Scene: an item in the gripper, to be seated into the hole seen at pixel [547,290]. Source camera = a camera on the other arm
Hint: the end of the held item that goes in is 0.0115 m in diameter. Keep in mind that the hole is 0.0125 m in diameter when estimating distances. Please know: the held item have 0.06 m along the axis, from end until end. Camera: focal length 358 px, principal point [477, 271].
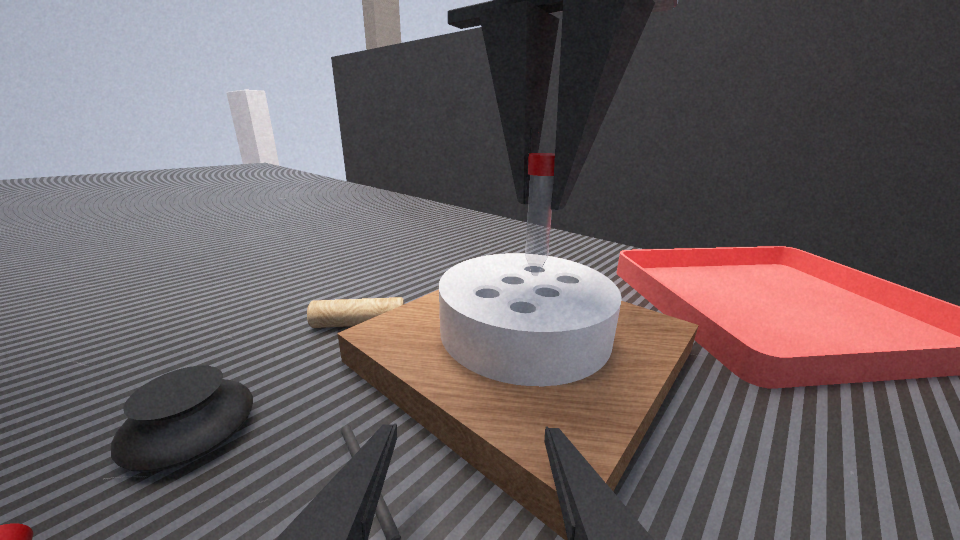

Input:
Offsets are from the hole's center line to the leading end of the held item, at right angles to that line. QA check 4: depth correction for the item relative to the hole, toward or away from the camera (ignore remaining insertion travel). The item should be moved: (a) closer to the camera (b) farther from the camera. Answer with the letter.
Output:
a

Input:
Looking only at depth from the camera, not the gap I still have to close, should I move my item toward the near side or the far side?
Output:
Toward the near side.

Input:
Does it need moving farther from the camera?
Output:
No.

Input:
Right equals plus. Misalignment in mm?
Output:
-7.1 mm
